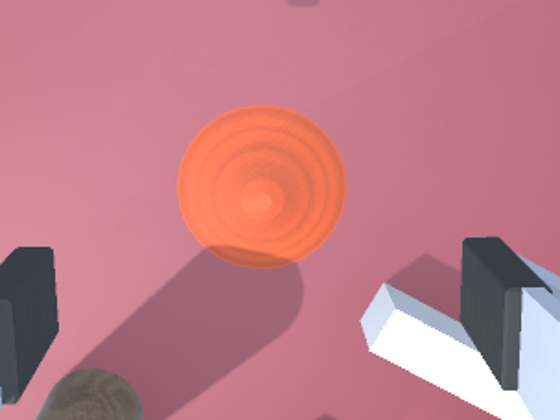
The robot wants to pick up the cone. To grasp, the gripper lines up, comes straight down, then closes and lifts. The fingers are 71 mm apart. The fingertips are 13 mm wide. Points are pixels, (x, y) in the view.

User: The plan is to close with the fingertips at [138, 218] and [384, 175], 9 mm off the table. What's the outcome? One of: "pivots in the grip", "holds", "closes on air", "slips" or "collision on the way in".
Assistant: slips
